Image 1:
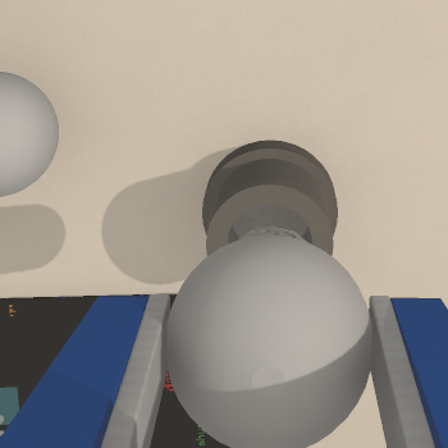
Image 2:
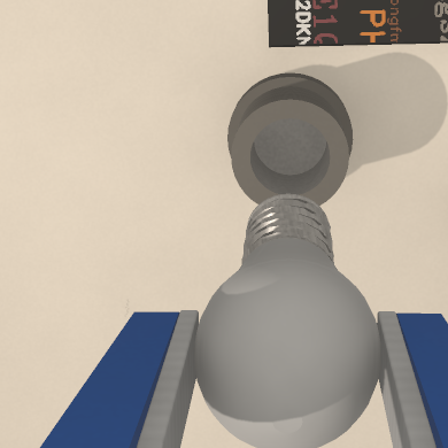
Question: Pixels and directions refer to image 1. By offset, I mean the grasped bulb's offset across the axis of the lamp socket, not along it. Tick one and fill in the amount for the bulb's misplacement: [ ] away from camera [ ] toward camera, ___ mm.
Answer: Toward camera, 5.9 mm

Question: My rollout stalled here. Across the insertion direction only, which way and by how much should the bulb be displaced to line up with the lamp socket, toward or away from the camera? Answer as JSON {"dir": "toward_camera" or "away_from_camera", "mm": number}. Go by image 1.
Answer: {"dir": "away_from_camera", "mm": 5.9}

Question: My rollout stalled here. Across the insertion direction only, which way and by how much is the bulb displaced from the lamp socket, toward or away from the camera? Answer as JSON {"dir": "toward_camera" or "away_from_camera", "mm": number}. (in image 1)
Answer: {"dir": "toward_camera", "mm": 5.9}

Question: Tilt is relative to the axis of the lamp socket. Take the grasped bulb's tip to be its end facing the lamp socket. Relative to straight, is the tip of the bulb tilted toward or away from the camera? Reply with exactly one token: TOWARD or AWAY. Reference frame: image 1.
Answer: AWAY
